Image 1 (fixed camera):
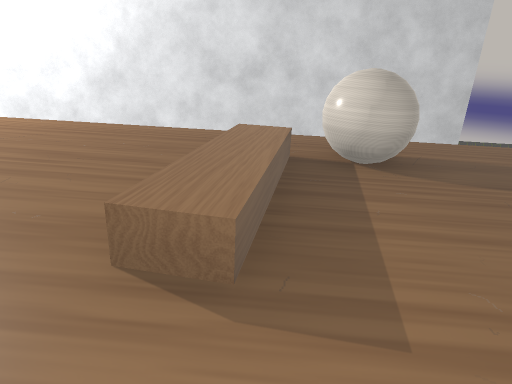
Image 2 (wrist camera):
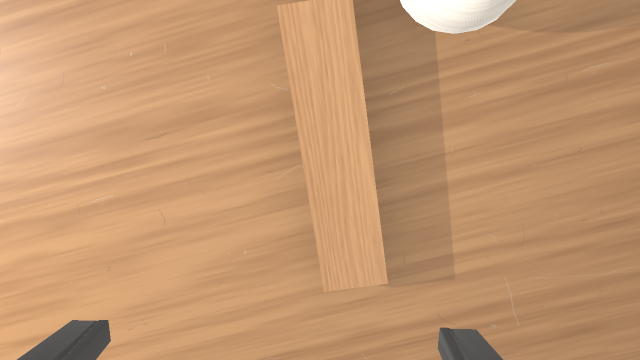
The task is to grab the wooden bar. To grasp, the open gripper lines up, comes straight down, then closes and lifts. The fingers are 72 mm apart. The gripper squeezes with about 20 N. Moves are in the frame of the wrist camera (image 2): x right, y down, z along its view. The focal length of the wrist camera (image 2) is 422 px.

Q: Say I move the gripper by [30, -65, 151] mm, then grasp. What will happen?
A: It's held firmly, and lifts cleanly.

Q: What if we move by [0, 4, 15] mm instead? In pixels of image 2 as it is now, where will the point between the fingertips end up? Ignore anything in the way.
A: [280, 330]

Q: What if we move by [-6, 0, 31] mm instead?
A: [266, 294]

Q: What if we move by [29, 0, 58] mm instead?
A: [371, 274]

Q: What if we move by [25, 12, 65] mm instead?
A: [360, 303]

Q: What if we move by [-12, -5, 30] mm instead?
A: [245, 276]

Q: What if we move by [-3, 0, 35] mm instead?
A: [277, 291]

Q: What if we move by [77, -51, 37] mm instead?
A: [537, 124]
